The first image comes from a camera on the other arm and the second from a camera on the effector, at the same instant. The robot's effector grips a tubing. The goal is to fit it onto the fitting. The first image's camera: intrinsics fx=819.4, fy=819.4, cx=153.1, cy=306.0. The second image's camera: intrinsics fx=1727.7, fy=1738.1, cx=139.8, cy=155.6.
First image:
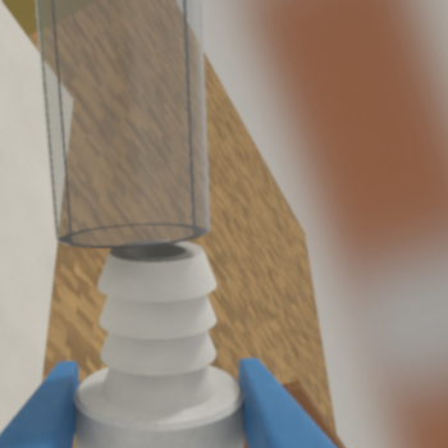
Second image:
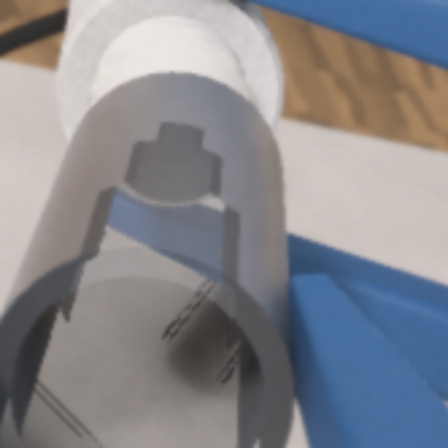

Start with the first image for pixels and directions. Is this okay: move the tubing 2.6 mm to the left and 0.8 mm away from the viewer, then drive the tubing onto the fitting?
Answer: Not yet. That move goes the wrong way. Tilt the tubing's back end 2.0 deg to the right and 3.5 deg toward the viewer, pivoting on its leading end. Shift the tubing 2.6 mm to the right and 0.8 mm away from the viewer. Then slide it straight on.
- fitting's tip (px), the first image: (156, 250)
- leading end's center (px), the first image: (133, 234)
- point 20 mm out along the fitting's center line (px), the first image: (153, 71)
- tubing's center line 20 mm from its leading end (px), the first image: (121, 52)
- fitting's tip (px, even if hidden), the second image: (174, 138)
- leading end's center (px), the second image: (173, 178)
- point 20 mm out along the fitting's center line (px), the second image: (180, 207)
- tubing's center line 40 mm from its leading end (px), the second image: (141, 369)
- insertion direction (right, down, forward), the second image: [0.00, -0.25, 0.97]
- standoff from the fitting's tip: 2.1 mm
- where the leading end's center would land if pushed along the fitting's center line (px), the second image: (173, 171)
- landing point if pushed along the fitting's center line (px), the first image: (133, 252)
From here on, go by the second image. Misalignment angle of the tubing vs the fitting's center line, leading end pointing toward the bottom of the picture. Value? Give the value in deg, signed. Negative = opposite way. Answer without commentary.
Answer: -0.8
